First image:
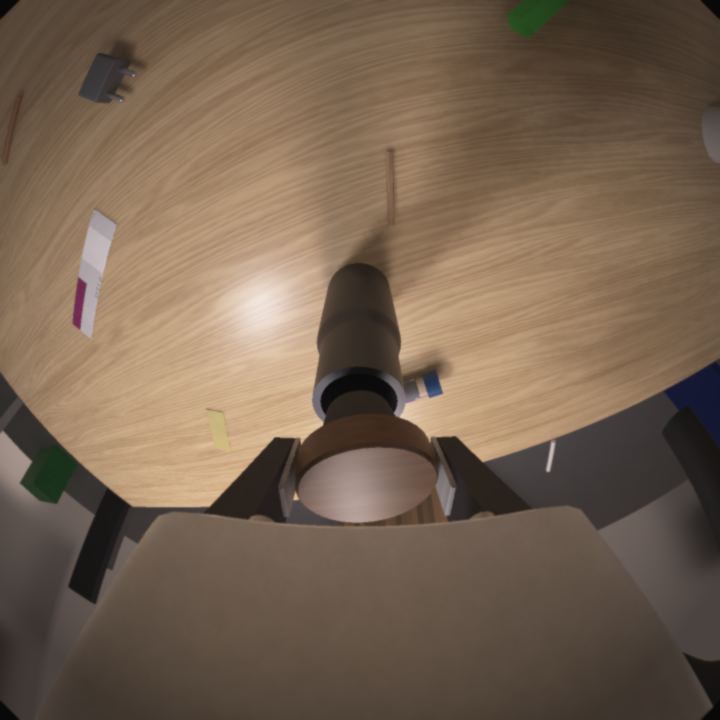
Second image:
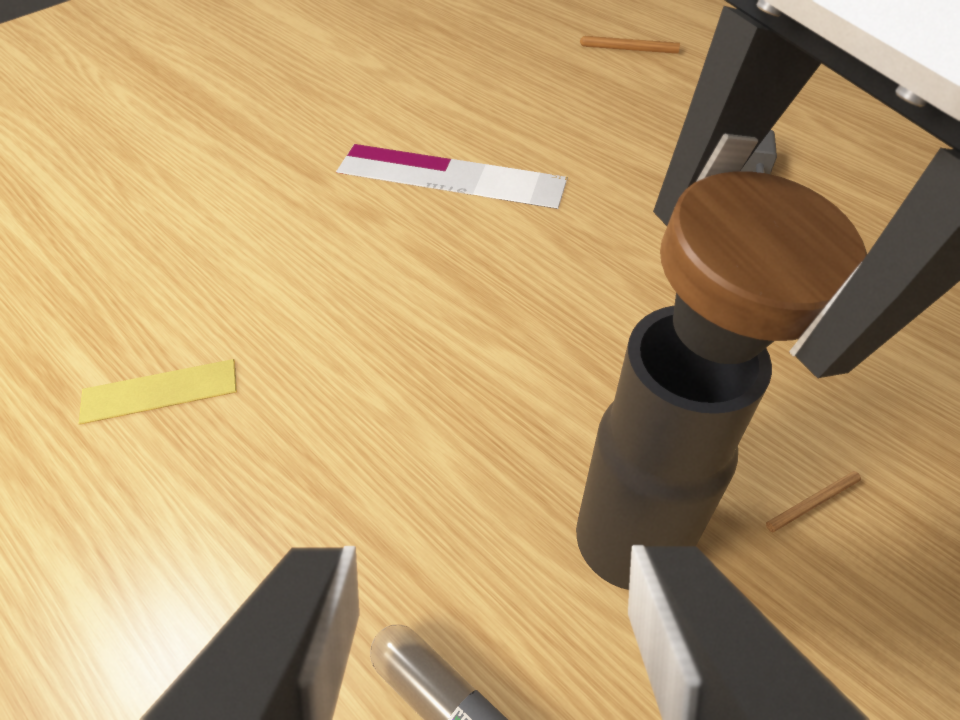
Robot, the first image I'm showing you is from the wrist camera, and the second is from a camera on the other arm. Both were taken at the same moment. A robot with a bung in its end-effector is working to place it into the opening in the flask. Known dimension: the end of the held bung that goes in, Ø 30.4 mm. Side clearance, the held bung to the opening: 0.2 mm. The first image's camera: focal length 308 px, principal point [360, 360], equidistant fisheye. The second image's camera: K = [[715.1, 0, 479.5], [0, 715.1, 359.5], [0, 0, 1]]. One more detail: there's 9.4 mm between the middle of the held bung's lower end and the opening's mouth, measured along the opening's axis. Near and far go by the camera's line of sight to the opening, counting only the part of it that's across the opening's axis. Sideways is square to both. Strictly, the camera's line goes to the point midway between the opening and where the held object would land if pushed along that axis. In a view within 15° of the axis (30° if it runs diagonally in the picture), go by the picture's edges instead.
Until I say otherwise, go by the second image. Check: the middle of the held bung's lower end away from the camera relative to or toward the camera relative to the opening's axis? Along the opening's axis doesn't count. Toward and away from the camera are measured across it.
away
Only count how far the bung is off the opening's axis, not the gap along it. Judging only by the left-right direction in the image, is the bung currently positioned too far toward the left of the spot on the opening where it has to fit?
No
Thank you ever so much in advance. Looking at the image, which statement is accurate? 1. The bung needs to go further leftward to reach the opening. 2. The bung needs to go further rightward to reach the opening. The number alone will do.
1
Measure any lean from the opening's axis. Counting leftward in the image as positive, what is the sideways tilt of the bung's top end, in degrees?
-6°
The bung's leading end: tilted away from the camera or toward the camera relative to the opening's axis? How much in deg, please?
away, 1°
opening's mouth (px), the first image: [358, 403]
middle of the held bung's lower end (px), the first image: [358, 415]
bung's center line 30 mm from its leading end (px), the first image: [367, 483]
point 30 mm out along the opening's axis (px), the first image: [359, 467]
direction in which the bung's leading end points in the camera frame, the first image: [-0.09, -0.55, 0.83]
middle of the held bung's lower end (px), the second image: [718, 327]
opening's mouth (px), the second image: [699, 355]
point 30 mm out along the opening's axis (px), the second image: [729, 272]
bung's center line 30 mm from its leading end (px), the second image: [766, 242]
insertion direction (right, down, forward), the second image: [0.00, 0.64, 0.77]
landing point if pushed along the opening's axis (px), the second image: [709, 350]
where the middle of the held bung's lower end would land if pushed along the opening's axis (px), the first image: [358, 397]
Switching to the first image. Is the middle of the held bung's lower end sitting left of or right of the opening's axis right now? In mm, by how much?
left, 0.2 mm
